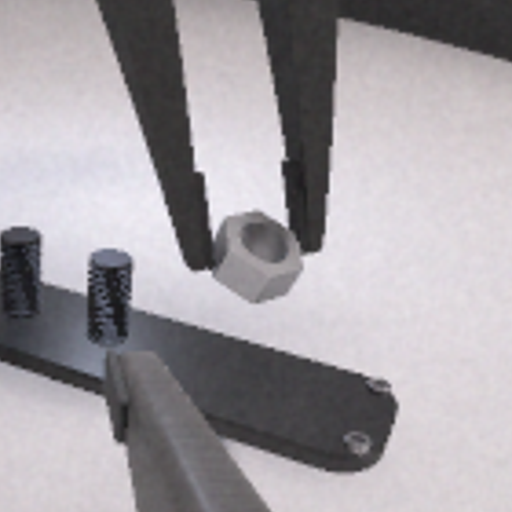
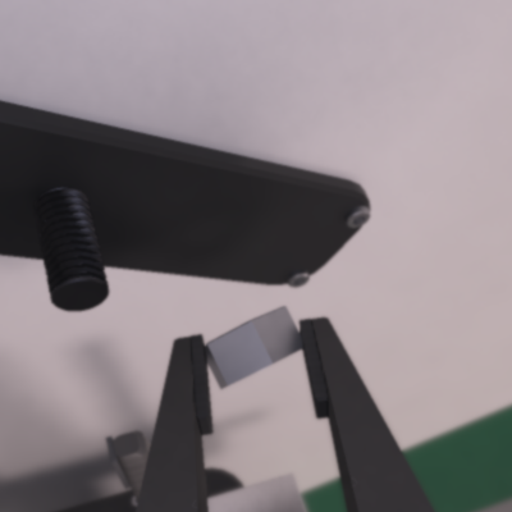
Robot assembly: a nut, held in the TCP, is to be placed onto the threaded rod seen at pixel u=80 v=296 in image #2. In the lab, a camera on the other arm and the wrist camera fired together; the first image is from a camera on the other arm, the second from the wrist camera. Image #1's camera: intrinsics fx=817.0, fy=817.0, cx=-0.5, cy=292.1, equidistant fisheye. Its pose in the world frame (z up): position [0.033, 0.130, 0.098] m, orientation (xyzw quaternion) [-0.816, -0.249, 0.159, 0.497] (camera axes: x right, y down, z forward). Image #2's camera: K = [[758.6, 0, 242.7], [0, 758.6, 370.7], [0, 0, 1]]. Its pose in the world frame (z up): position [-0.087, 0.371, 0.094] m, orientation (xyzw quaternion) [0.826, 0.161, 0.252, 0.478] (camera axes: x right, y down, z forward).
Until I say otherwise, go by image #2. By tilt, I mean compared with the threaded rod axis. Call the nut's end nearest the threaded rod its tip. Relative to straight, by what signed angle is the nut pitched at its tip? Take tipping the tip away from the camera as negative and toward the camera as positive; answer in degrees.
+23°
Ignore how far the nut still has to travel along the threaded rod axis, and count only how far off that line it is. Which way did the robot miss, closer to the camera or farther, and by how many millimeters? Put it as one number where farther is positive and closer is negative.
+16 mm
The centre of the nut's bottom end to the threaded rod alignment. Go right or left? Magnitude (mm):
left, 26 mm
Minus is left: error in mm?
26 mm
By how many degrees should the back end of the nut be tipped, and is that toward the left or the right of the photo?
12°, toward the left.
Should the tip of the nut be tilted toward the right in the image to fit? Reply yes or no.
yes
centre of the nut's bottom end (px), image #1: (247, 270)
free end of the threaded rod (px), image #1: (111, 257)
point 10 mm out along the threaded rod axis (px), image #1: (113, 214)
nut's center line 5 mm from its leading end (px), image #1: (257, 254)
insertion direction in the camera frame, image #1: [0.01, 0.89, 0.45]
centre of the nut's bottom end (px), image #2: (242, 327)
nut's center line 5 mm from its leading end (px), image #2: (254, 351)
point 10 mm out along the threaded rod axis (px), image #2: (91, 348)
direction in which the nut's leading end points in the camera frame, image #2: [-0.45, -0.90, 0.01]
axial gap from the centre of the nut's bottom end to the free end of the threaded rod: 4 mm
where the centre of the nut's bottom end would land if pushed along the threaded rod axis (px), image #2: (235, 307)
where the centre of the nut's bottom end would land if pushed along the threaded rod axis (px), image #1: (244, 290)
